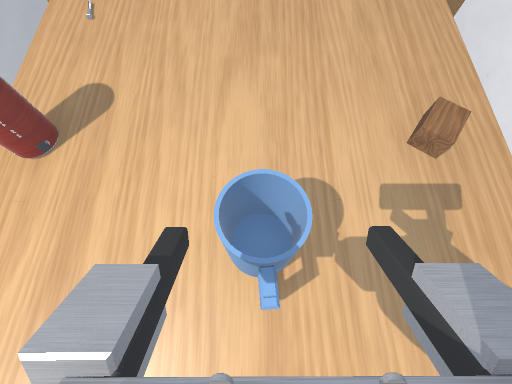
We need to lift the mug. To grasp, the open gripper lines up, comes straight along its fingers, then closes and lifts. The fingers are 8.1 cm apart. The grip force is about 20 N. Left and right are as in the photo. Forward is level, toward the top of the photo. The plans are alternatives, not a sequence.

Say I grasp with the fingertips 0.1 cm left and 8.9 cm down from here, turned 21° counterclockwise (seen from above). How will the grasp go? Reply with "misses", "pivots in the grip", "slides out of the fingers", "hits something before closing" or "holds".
holds

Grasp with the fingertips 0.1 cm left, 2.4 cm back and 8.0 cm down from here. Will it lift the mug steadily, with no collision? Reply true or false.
true

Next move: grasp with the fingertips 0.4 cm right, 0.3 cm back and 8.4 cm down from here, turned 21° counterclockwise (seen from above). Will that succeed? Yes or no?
Yes

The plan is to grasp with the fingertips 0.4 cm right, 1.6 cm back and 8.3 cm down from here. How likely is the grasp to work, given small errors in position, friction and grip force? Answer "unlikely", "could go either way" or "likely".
likely

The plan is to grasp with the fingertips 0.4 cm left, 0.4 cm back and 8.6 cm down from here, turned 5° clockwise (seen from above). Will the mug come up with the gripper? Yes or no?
Yes

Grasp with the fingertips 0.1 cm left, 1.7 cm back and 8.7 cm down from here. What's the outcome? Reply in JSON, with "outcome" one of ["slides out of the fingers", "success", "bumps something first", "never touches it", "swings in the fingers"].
{"outcome": "success"}
